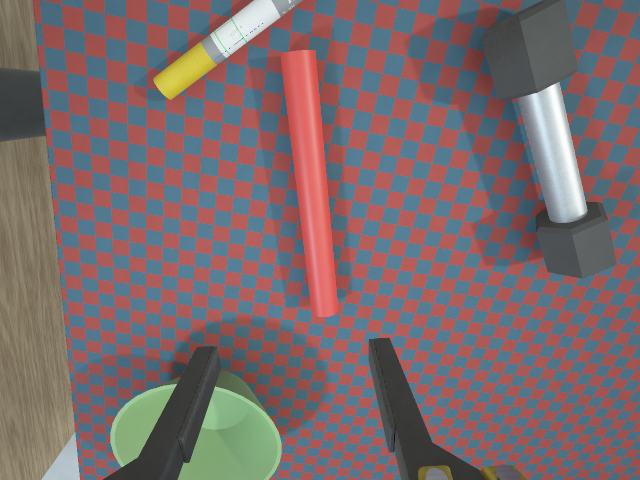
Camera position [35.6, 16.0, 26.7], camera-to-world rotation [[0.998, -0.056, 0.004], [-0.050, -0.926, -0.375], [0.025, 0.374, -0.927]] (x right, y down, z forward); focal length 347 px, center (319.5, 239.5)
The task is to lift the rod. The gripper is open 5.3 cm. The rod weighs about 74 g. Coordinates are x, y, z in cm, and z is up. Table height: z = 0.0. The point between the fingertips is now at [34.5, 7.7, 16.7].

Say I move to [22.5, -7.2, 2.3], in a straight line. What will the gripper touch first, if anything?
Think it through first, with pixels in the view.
Path of the gripper's tip: [294, 353] to [181, 385]
Height above the table: 16.7 cm to 2.3 cm
After 19.1 cm, a finger hits the bowl at [158, 388].
Answer: The bowl

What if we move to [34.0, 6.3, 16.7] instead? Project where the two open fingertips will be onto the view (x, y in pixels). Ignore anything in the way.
[212, 387] and [355, 380]

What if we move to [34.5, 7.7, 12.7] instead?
[240, 297] and [355, 291]

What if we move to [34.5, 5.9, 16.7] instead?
[227, 396] and [368, 389]
